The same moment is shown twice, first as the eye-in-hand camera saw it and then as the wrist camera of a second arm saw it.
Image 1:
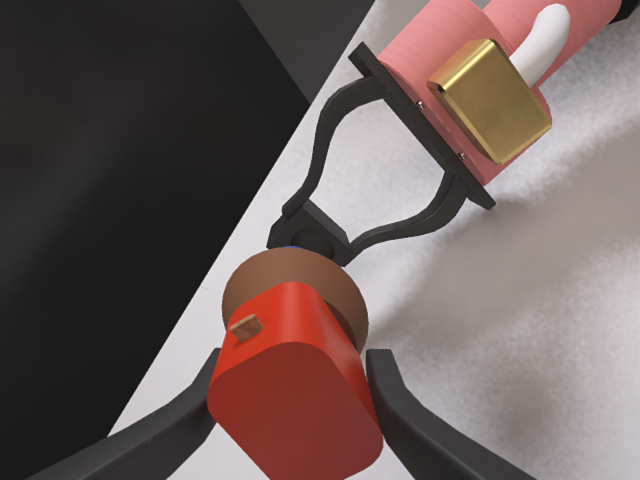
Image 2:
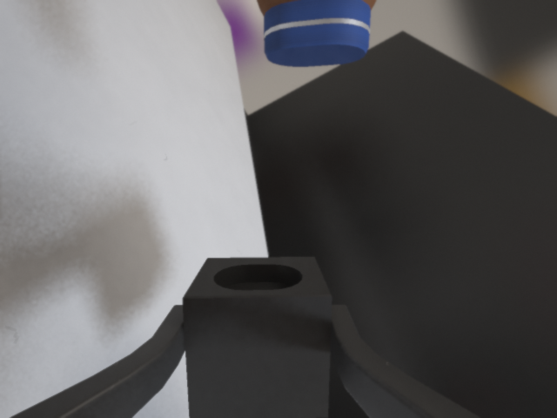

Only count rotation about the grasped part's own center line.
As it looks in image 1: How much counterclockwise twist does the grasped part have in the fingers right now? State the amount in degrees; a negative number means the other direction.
30
